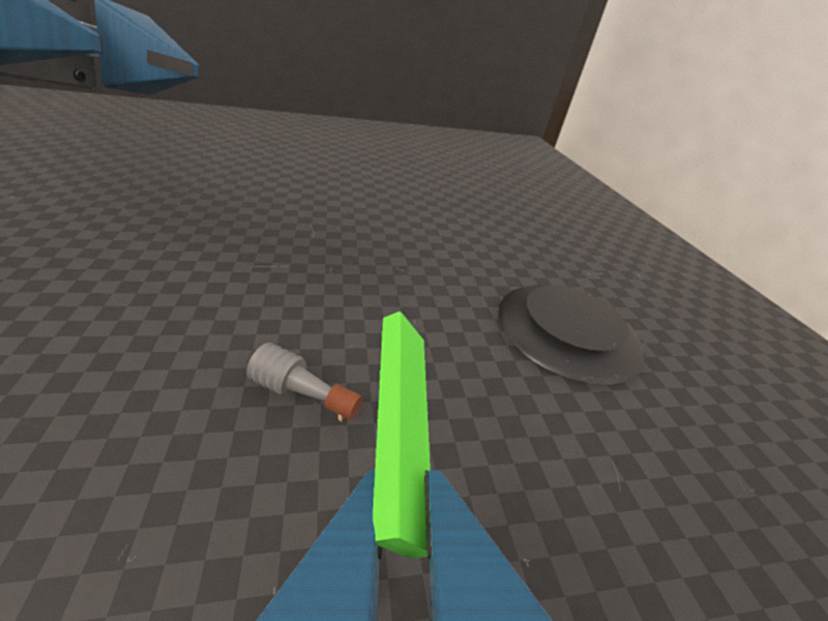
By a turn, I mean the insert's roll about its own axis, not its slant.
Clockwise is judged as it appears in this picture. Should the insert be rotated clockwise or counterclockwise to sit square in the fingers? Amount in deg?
29 deg clockwise
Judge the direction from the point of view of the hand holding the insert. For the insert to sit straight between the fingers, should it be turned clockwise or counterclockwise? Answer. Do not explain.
clockwise
